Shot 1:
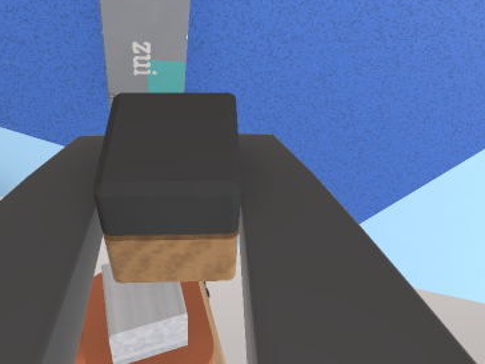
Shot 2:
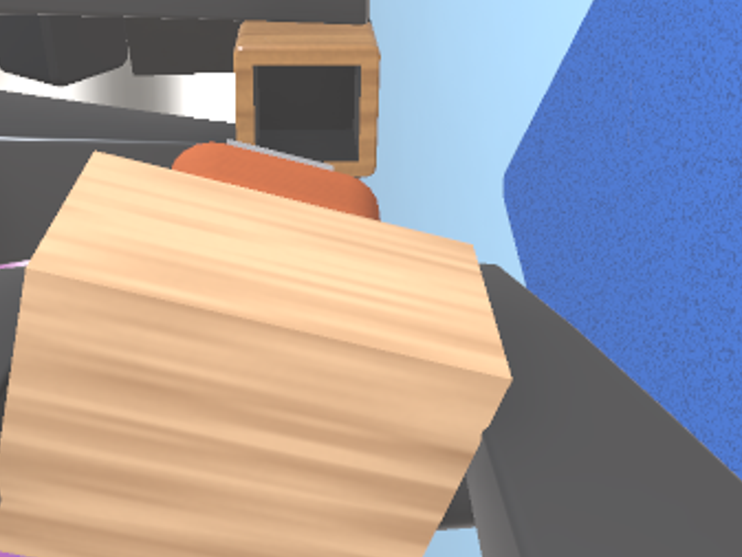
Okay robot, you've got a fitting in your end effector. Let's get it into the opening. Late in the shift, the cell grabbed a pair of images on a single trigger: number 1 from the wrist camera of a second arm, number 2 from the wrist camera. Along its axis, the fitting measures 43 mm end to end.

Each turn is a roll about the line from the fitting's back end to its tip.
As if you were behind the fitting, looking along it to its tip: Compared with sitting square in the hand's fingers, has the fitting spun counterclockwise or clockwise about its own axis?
Clockwise
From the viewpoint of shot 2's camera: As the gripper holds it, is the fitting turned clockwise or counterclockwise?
Clockwise
